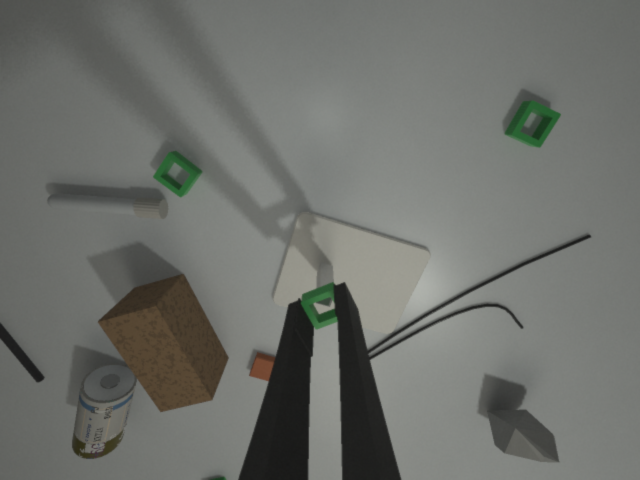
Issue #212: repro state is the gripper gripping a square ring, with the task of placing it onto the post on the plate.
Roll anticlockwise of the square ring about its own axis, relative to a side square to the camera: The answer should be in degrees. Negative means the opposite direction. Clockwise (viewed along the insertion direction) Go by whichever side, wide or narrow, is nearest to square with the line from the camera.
+24
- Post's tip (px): (325, 300)
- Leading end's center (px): (324, 301)
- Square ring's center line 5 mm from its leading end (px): (324, 307)
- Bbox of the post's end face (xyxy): [318, 294, 331, 305]
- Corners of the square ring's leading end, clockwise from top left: (301, 294), (333, 281), (347, 308), (316, 320)
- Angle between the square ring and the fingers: 0 degrees
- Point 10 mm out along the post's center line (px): (325, 311)
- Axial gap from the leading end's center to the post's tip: 2.2 mm
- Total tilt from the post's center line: 0 degrees
